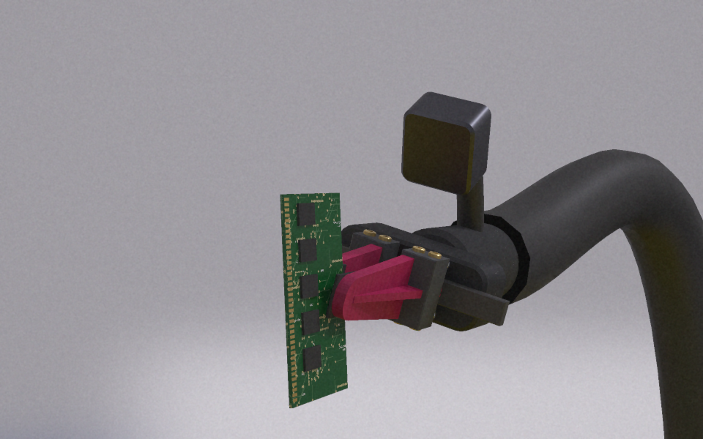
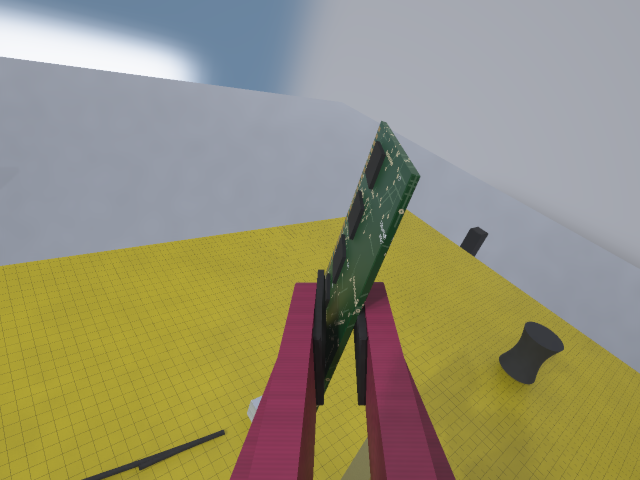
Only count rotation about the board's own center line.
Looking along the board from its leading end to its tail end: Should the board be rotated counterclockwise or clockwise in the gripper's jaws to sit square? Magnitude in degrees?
19 degrees clockwise
